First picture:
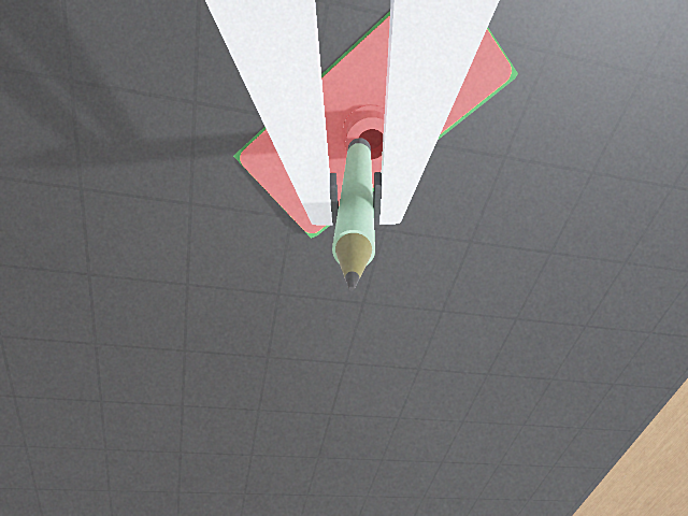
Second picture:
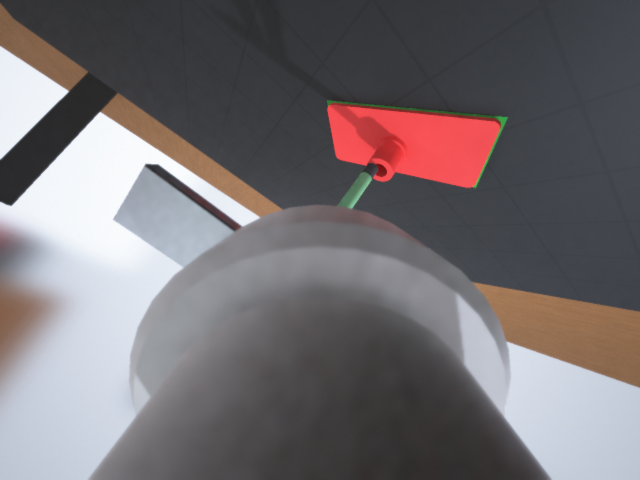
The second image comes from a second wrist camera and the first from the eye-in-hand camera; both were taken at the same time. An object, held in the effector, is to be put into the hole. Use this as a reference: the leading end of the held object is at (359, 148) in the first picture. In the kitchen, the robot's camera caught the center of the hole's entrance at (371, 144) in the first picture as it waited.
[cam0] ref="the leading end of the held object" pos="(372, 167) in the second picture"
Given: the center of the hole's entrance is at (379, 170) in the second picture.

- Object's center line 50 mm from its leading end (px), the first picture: (357, 180)
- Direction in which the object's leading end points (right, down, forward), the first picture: [0.04, -0.42, 0.90]
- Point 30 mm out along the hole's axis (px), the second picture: (362, 196)
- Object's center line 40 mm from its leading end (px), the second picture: (349, 200)
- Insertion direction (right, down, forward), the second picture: [0.52, -0.77, 0.38]
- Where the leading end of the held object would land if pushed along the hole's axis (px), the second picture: (373, 166)
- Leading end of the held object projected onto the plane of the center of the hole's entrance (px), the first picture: (359, 148)
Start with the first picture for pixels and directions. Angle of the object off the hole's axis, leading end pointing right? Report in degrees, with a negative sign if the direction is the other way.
1.3
